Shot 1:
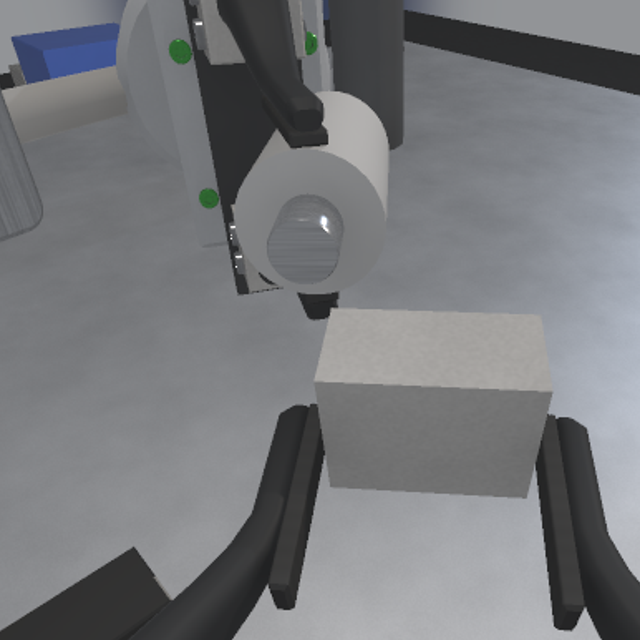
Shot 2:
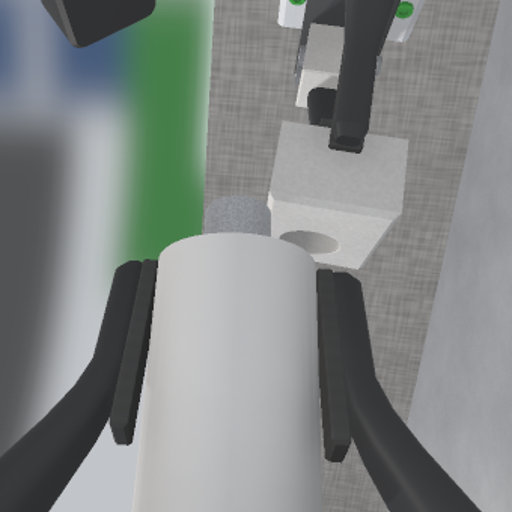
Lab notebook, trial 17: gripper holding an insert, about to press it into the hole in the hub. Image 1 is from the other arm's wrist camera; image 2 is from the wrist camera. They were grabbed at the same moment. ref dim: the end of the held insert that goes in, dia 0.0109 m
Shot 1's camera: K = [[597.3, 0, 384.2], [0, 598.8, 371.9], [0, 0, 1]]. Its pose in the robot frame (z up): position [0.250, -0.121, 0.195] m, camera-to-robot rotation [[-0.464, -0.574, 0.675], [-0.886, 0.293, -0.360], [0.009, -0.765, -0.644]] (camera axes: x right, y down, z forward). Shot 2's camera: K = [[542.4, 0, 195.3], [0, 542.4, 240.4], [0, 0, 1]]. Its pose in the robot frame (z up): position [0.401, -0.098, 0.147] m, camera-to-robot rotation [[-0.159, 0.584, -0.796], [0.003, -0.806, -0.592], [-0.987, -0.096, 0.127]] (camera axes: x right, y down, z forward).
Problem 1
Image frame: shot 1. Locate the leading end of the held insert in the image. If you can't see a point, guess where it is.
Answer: [302, 253]
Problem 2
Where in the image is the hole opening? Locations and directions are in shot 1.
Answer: [456, 357]
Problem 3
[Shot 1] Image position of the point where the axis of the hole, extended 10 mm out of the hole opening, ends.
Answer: [456, 316]
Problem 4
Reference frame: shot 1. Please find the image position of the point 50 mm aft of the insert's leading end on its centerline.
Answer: [332, 154]
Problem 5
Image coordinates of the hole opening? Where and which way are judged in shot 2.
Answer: [309, 243]
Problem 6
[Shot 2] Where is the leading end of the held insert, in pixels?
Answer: [238, 211]
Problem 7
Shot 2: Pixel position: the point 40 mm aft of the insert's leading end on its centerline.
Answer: [227, 472]
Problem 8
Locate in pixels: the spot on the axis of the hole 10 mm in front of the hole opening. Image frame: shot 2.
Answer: [302, 289]
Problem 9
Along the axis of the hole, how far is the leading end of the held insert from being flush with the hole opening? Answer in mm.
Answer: 6.1 mm
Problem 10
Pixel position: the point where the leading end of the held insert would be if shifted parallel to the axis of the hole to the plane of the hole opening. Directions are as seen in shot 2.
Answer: [245, 179]
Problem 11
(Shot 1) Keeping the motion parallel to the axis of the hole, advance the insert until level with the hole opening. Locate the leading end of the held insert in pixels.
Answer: [294, 277]
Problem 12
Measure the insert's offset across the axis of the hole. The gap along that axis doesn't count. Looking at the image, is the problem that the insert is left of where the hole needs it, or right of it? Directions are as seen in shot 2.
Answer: It's left of it.
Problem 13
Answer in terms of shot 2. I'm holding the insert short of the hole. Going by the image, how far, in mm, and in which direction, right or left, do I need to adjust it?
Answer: 13.8 mm, right
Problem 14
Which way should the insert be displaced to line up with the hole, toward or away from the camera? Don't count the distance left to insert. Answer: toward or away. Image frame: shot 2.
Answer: away
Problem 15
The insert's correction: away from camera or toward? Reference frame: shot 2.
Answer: Away from the camera.
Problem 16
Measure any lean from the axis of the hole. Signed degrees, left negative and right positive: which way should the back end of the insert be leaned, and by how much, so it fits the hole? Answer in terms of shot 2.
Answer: -8.6°
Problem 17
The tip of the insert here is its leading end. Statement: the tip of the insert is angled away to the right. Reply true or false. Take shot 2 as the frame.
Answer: false
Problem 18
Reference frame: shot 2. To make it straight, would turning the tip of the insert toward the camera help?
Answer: Yes
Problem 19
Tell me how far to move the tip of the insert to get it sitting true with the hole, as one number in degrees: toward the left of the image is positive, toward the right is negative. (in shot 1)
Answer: 2.8°
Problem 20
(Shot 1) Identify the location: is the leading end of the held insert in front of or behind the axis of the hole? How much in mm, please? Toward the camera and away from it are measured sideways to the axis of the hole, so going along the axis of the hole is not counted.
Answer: In front, 10.7 mm
